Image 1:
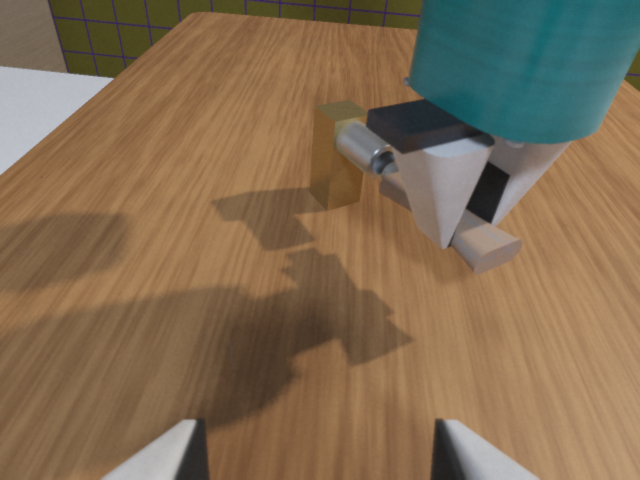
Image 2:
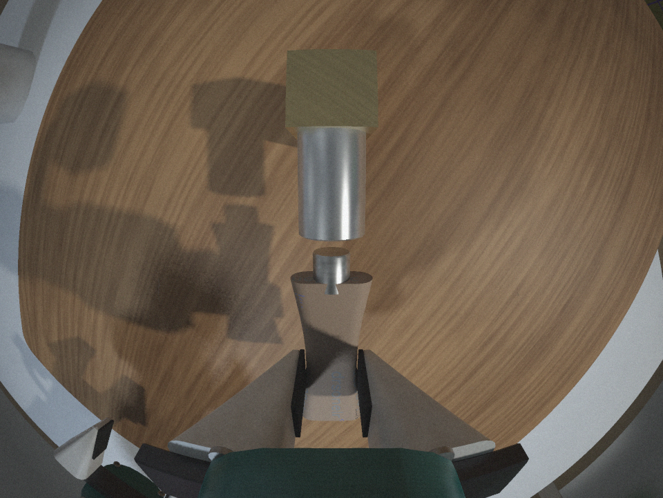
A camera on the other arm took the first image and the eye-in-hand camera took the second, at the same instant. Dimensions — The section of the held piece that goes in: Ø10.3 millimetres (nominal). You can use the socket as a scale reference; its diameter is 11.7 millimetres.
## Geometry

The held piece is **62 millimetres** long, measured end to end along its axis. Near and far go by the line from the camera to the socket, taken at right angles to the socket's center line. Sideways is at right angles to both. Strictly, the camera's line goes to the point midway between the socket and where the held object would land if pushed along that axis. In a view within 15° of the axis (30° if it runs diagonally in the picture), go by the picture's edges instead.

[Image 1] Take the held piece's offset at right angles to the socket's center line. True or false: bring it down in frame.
False
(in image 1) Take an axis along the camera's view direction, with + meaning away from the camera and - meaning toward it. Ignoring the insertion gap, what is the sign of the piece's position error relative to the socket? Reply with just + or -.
+
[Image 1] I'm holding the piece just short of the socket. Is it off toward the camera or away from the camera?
It's off away from the camera.
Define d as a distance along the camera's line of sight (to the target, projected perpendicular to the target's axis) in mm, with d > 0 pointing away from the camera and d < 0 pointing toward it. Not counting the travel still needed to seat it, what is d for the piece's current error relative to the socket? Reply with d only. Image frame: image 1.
1.1
